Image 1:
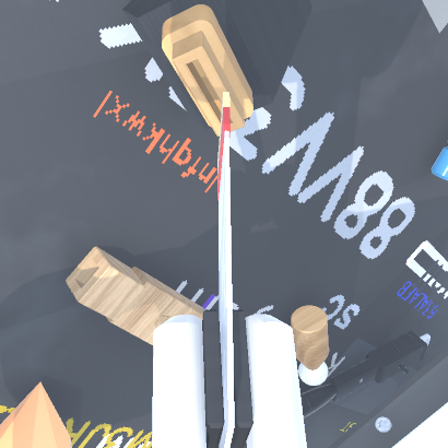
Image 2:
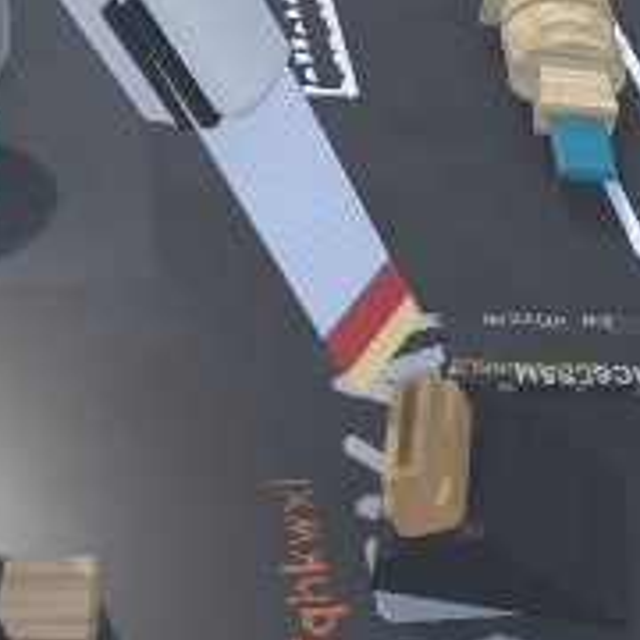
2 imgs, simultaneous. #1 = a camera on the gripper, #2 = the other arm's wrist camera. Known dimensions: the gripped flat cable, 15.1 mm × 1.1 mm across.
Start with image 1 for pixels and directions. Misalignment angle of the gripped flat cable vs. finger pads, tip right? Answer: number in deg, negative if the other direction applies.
3
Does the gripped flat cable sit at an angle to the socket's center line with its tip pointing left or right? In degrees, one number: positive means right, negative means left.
1
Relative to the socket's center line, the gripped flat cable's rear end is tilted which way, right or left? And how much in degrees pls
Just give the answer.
Left, 1 degree
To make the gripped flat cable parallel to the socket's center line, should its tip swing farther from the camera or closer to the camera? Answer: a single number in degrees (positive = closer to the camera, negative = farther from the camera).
3
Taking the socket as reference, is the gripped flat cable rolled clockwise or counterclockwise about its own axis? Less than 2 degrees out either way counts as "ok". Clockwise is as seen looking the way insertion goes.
Clockwise
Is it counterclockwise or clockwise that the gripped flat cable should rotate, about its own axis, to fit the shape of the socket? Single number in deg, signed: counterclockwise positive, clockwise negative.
28
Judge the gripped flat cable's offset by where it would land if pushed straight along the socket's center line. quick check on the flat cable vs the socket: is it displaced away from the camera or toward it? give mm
toward the camera, 2 mm
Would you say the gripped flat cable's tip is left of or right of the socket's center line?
Right
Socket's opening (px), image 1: [210, 96]
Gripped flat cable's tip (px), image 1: [223, 129]
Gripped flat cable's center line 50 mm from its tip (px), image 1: [225, 385]
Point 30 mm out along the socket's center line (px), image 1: [213, 218]
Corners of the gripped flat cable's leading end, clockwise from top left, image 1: [223, 91], [229, 92], [223, 162], [217, 162]
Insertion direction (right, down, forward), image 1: [0.02, -0.84, 0.54]
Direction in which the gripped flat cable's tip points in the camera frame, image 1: [0.04, -0.81, 0.58]
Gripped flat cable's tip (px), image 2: [389, 355]
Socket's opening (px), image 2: [406, 421]
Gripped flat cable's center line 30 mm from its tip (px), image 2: [280, 162]
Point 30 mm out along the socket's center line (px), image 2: [303, 256]
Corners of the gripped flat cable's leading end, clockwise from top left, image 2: [415, 316], [422, 316], [361, 396], [355, 395]
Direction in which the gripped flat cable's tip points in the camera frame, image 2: [0.47, 0.65, 0.60]
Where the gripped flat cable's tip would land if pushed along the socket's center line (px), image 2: [424, 413]
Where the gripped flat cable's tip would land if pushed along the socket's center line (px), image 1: [221, 88]
